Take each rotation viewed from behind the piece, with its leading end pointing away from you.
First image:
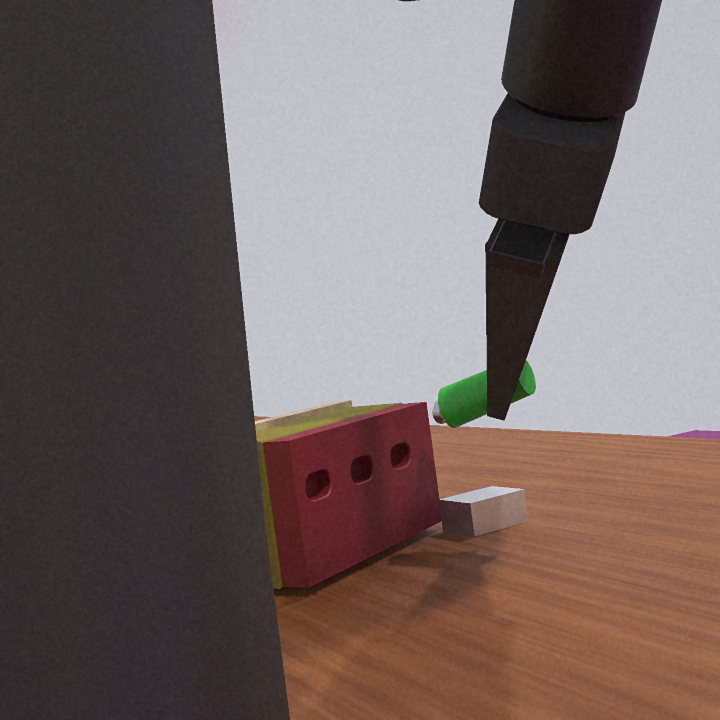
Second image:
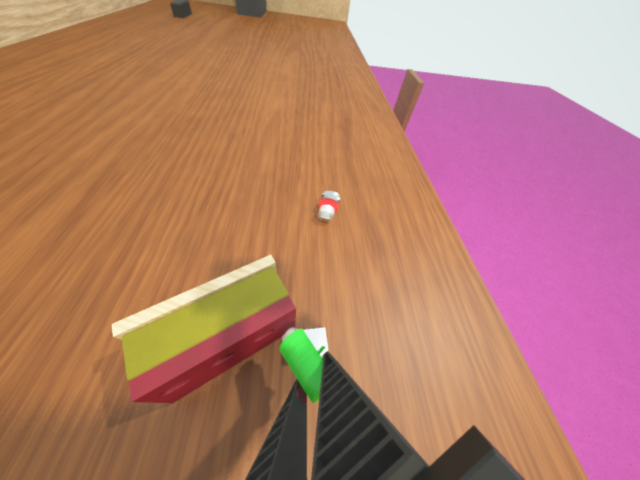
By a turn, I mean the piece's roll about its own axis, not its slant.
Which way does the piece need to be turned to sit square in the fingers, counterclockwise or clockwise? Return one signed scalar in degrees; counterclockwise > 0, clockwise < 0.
0

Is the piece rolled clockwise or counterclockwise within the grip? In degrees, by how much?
0°
